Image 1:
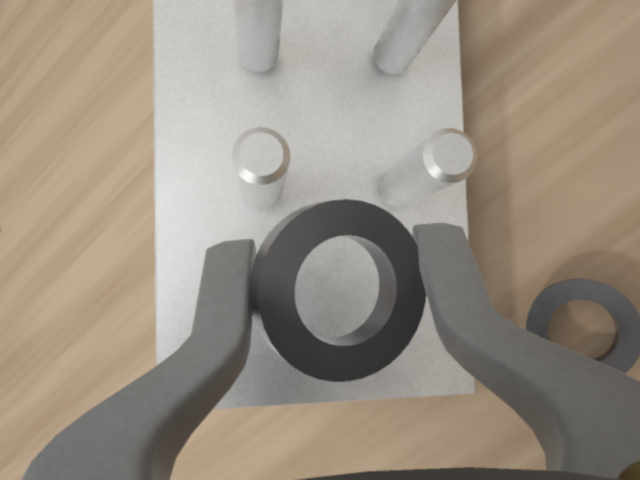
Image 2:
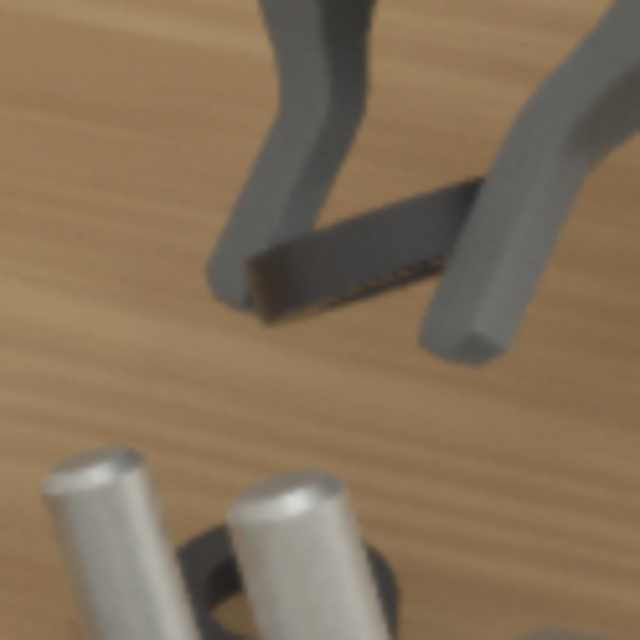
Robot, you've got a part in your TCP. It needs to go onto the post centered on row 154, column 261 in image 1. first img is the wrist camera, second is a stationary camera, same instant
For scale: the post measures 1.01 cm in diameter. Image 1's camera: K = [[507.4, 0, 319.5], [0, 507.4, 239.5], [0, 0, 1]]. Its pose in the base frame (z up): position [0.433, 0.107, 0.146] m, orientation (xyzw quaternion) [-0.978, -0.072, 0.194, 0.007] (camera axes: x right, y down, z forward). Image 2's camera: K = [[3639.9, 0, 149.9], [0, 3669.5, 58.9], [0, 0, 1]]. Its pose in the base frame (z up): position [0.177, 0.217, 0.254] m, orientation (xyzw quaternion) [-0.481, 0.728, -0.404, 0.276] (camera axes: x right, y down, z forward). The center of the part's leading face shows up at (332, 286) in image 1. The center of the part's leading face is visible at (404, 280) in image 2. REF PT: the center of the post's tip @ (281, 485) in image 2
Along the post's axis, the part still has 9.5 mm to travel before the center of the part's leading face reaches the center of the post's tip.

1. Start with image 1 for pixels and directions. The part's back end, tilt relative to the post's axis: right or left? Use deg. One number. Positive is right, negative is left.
+13
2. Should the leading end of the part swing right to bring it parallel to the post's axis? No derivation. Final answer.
yes
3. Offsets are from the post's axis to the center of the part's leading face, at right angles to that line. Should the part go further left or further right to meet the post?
left
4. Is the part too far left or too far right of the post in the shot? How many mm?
Right, 10.9 mm
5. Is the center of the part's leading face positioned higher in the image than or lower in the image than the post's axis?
lower
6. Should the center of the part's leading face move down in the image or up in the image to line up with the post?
up
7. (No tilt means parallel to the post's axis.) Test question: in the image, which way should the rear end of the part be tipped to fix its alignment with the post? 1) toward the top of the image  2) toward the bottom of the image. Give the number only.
1
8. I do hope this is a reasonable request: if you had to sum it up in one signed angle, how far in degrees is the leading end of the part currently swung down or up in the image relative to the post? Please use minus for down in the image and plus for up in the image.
+4°
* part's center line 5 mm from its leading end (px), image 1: (345, 290)
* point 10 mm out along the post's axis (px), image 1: (261, 139)
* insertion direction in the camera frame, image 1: [-0.11, 0.06, 0.99]
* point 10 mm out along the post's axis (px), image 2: (247, 367)
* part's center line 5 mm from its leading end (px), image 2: (385, 225)
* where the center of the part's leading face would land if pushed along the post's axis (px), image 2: (433, 385)
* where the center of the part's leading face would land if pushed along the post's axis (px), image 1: (325, 284)
